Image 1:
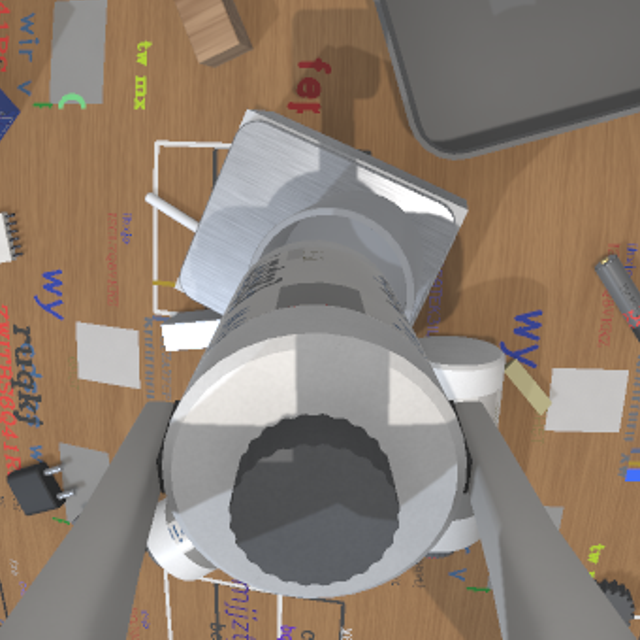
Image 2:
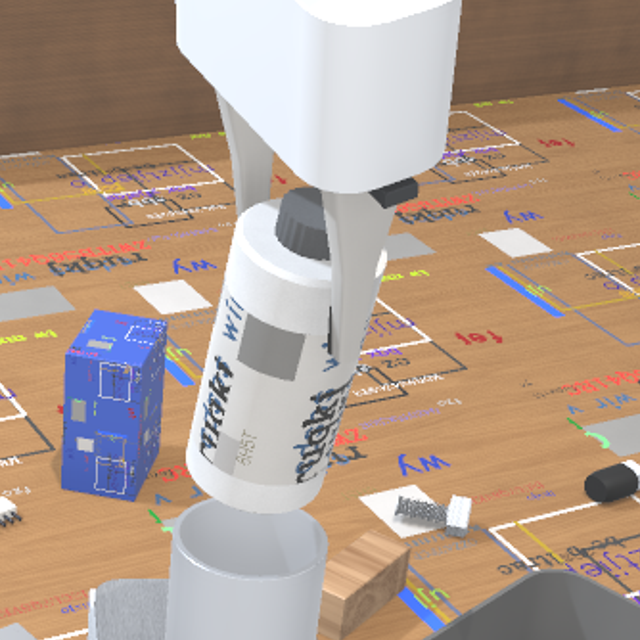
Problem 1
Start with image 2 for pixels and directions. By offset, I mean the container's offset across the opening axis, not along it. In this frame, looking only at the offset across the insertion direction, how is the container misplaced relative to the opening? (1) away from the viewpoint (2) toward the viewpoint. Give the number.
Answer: 2
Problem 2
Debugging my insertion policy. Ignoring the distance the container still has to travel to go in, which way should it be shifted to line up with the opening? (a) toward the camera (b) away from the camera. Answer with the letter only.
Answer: b
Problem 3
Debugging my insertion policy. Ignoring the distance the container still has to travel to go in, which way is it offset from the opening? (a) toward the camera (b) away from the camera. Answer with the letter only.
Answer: a
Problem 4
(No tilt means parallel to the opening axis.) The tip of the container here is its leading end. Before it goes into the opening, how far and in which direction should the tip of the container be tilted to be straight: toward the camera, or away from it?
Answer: 9.3° toward the camera
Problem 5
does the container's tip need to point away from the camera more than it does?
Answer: no
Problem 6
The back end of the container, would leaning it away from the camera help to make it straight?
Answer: Yes
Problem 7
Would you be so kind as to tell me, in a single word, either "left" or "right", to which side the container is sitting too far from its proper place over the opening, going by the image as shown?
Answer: left
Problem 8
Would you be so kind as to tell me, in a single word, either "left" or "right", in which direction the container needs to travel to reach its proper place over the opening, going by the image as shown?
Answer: right
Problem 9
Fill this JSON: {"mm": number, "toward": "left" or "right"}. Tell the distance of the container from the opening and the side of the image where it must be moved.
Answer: {"mm": 1.4, "toward": "right"}
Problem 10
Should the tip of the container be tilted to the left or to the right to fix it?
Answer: The tip should be tilted to the right.
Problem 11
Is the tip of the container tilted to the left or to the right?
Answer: The tip is tilted to the left.
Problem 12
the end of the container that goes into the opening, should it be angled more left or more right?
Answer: right
